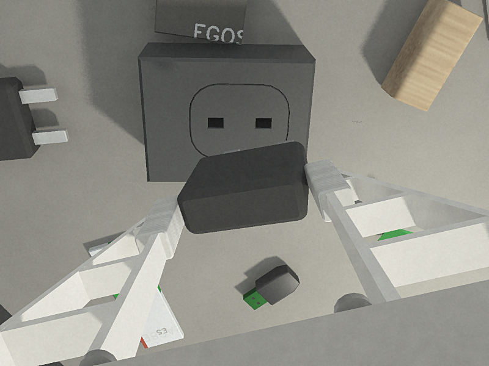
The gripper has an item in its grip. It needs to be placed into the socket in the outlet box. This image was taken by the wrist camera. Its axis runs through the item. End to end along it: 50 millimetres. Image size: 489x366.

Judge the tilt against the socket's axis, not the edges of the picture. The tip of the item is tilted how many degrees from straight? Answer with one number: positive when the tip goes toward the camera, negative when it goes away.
-3°
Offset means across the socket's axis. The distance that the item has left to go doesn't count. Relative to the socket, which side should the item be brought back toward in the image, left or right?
Left
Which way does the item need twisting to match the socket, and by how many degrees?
Clockwise, 15°
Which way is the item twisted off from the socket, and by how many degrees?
Counterclockwise, 15°
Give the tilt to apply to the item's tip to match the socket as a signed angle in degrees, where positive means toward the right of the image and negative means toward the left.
-11°
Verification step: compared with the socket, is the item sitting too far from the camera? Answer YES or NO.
YES
